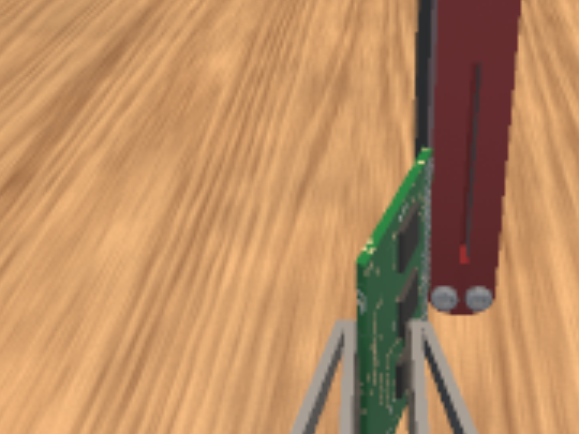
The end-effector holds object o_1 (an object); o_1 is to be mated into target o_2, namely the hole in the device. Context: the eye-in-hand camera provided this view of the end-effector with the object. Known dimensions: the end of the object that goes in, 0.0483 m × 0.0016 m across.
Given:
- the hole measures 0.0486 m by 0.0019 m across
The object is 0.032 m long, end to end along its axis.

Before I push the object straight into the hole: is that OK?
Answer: No. Tilt the object's back end 20 degrees right and 4 degrees farther from the camera, pivoting on its leading end. Move the object 10.5 mm right and 5.6 mm closer to the camera. Then push it straight in.
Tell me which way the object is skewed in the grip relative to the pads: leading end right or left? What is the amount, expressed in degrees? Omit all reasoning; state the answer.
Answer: 21 degrees right
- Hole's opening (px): (469, 170)
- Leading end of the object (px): (425, 258)
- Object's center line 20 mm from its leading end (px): (388, 334)
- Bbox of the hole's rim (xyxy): [459, 63, 481, 263]
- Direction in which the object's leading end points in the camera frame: [0.39, -0.41, 0.82]
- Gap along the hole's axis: 18.0 mm
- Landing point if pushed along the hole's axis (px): (420, 198)
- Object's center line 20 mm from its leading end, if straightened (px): (432, 342)
